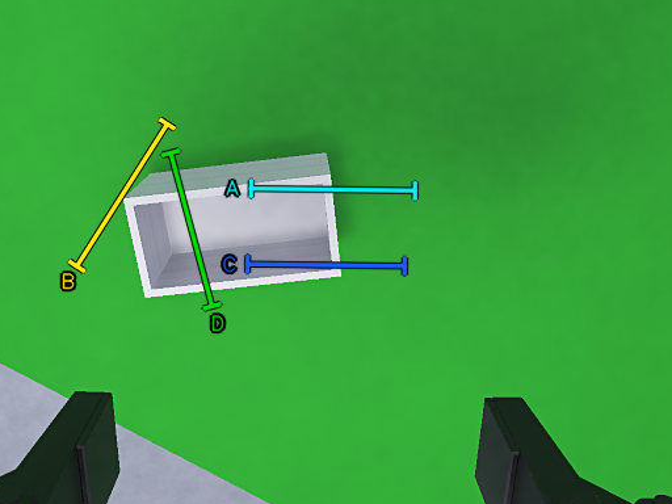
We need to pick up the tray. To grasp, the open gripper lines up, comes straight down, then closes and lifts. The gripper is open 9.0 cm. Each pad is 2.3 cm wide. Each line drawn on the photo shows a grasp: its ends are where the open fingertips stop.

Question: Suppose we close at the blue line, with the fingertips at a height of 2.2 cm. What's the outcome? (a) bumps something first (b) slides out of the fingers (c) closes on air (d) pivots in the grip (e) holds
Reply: a
